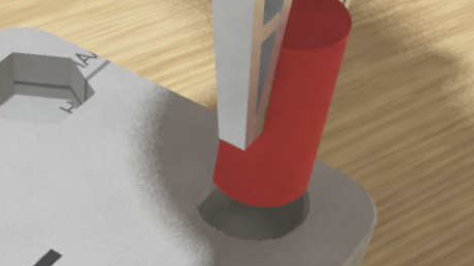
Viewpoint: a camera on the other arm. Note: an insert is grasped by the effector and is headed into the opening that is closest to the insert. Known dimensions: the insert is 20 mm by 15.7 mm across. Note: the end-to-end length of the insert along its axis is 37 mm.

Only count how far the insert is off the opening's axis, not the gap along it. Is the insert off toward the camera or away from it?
toward

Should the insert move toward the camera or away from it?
away

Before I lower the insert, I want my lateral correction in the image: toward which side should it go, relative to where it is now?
The left.

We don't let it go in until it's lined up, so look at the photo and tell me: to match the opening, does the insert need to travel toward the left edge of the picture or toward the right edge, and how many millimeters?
Toward the left edge, 0.7 mm

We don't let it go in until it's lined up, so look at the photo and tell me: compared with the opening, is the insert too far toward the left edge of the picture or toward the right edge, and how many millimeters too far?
Toward the right edge, 0.7 mm
